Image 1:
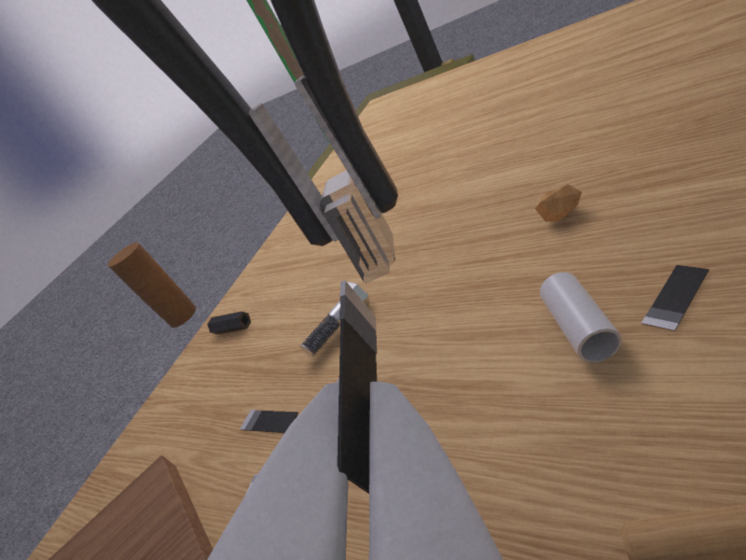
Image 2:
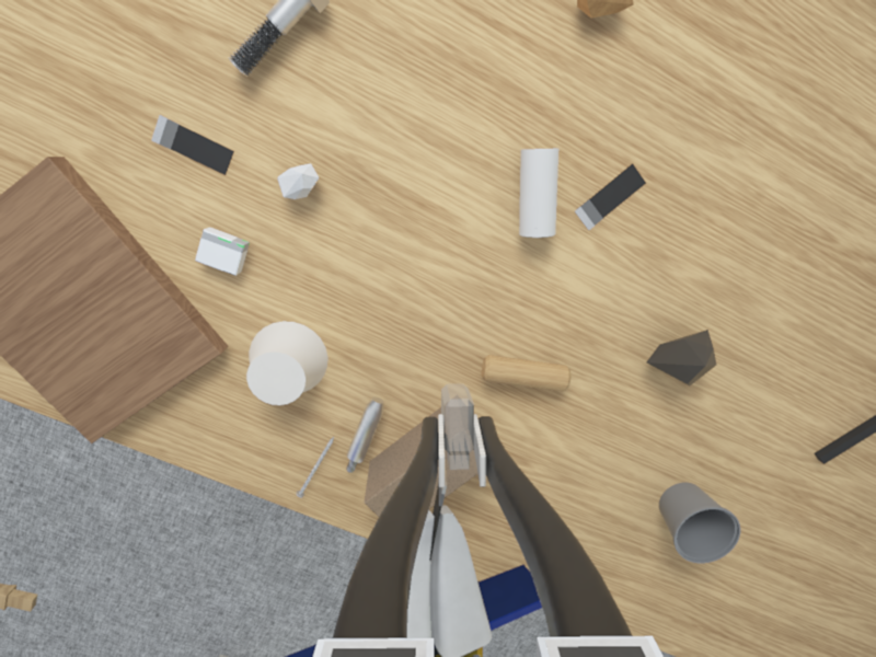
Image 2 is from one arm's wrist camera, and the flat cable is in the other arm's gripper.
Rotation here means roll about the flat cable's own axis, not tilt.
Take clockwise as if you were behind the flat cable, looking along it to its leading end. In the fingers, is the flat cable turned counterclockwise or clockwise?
counterclockwise
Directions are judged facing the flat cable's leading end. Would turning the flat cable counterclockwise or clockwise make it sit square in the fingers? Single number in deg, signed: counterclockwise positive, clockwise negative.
27
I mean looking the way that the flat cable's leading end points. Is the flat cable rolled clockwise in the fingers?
no
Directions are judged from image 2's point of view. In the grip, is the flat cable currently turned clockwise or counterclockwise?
clockwise
